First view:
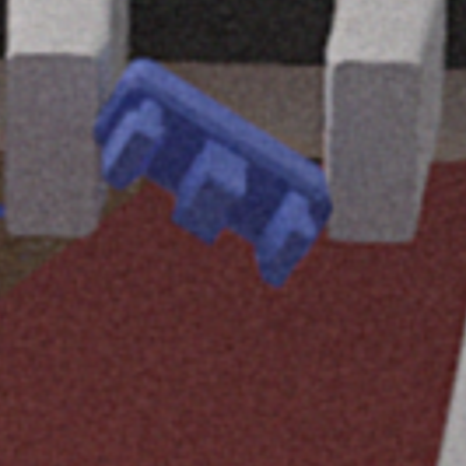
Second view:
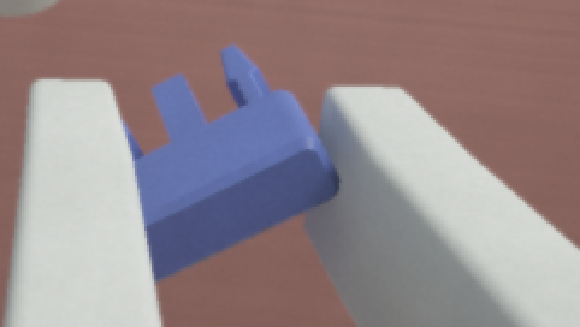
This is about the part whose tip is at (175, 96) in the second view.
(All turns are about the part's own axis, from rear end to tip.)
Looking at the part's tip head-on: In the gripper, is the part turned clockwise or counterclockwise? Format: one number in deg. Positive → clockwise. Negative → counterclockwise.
32
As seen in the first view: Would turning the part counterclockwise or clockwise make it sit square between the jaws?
Counterclockwise
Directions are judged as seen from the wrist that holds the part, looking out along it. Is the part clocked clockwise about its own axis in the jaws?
No
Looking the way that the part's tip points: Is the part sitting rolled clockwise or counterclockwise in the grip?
Counterclockwise
